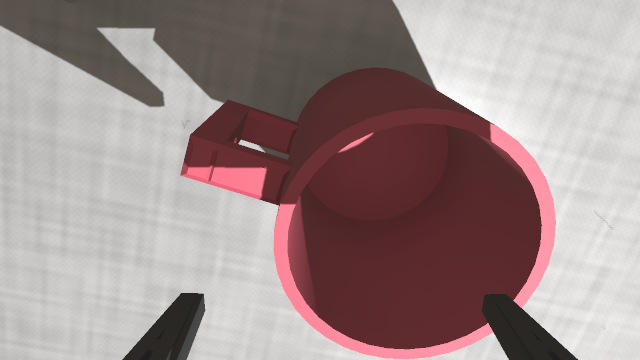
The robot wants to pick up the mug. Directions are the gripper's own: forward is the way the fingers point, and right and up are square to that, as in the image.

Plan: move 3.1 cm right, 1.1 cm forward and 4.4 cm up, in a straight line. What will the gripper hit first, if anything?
The mug

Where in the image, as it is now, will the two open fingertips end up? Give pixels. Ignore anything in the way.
(326, 125) and (615, 127)

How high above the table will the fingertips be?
7.9 cm

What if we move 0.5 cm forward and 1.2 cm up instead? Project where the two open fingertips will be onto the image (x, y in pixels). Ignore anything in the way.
(205, 253) and (482, 254)

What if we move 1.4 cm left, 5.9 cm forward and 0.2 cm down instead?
(204, 212) and (391, 213)
